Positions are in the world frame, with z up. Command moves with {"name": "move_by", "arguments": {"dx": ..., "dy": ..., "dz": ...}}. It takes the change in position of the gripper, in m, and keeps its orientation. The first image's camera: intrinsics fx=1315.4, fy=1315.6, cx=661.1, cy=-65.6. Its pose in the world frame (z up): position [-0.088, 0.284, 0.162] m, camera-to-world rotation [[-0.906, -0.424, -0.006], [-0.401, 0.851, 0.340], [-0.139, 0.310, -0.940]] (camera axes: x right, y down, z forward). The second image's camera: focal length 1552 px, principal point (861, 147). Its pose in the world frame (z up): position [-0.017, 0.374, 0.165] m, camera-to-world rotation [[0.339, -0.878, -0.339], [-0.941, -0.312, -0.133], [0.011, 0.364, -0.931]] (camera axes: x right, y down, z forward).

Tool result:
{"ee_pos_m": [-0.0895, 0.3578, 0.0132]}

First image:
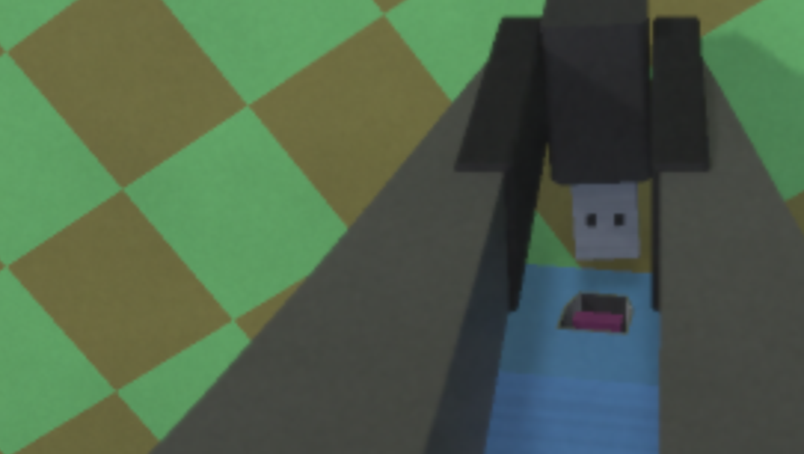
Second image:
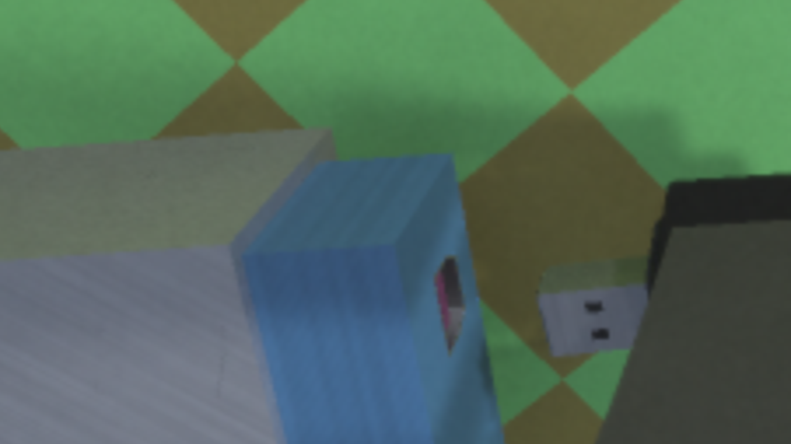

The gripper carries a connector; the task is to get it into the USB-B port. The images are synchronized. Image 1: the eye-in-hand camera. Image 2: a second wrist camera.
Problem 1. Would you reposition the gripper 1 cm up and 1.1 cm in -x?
{"name": "move_by", "arguments": {"dx": -0.0110, "dy": 0.0000, "dz": 0.0100}}
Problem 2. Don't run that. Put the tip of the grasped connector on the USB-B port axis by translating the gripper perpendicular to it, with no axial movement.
{"name": "move_by", "arguments": {"dx": 0.0015, "dy": 0.0007, "dz": 0.0000}}
